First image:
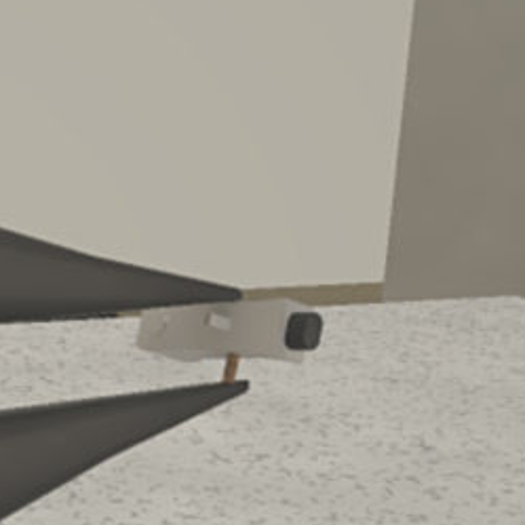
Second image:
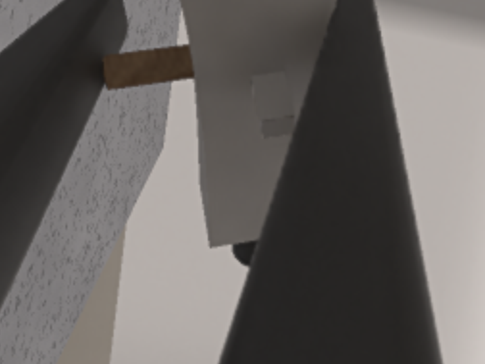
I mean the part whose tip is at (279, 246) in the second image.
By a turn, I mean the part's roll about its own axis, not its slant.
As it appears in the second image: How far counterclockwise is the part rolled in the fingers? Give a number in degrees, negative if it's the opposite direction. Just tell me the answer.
+19

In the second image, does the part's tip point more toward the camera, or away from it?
Away

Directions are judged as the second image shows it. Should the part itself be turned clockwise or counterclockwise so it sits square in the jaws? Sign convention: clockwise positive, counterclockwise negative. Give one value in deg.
+19

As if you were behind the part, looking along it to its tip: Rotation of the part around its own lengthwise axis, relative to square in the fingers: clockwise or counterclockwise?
Counterclockwise

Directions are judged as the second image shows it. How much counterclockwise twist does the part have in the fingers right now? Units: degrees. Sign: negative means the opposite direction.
+19
